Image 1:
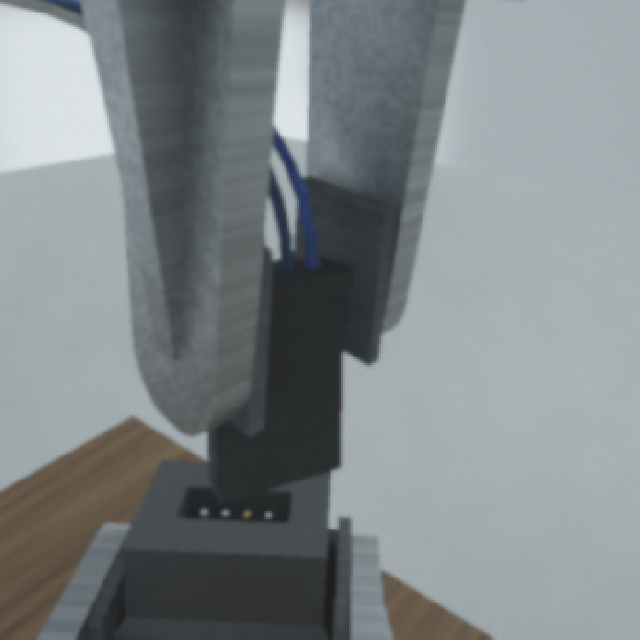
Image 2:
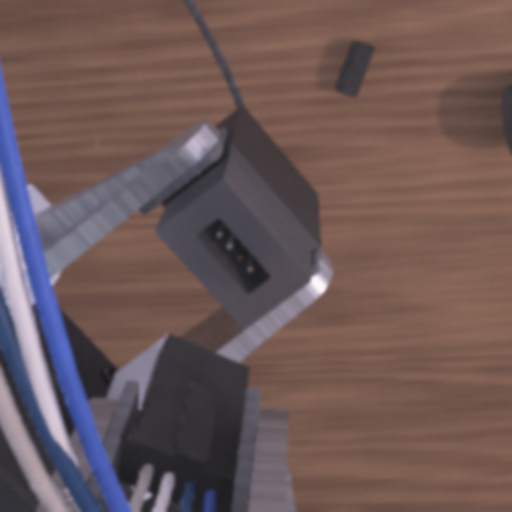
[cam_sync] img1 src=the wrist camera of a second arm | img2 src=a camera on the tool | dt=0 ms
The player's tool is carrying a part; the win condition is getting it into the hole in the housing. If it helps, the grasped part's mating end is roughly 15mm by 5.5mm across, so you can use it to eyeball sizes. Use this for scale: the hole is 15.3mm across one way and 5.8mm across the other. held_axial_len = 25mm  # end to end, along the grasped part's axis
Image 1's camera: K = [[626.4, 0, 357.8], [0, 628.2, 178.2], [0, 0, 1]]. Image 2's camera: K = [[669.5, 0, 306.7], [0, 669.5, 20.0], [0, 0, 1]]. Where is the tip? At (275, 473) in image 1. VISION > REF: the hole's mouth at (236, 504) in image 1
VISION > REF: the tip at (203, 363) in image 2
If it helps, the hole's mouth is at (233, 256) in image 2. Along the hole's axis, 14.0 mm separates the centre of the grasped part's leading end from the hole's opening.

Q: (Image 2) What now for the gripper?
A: Tilt the part's back end 4.1 degrees to the far side, pivoting on its tip. Turn it 26.1 degrees clockwise, as seen from its back end. Move the part 2 mm right and 12 mm to the near side. Then slide it straight in.
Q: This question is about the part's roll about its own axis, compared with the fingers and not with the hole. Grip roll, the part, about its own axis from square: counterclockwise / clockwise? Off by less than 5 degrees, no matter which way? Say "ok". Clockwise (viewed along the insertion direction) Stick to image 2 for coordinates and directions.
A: Clockwise
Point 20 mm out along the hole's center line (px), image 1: (238, 377)
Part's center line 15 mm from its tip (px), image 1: (275, 355)
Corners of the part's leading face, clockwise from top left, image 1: (207, 476), (324, 444), (343, 469), (218, 507)
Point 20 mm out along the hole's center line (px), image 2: (220, 324)
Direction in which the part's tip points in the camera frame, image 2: [-0.03, -0.11, 0.99]
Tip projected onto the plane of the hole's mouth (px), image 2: (213, 312)
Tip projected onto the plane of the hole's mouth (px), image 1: (273, 568)
